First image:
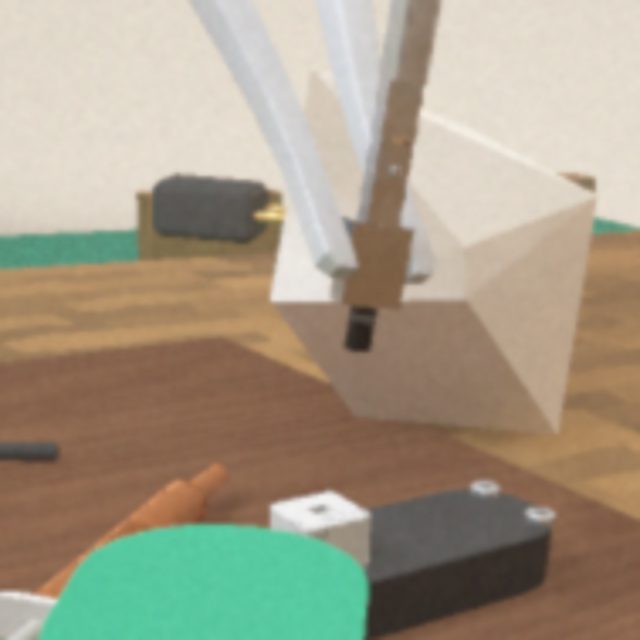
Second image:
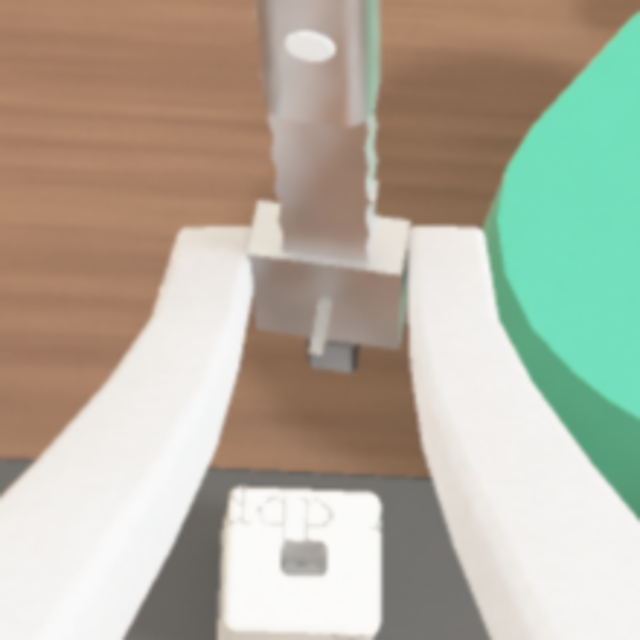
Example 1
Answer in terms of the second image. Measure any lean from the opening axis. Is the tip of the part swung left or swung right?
It's swung right.
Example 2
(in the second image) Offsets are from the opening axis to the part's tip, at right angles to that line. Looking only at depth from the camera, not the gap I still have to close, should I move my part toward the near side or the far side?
Toward the near side.
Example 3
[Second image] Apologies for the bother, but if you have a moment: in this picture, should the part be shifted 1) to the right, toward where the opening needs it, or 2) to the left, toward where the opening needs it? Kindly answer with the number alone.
1
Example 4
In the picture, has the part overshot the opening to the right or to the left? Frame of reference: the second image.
It has overshot to the left.
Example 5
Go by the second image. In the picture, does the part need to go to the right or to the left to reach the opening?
It needs to go to the right.
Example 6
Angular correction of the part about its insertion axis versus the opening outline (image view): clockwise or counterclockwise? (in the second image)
counterclockwise
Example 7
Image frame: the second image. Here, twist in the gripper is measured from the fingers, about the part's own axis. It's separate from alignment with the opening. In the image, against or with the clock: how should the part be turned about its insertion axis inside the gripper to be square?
against the clock
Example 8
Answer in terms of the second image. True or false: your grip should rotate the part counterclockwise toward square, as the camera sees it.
True
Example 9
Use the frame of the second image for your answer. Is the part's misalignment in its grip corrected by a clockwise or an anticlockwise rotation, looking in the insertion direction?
Anticlockwise
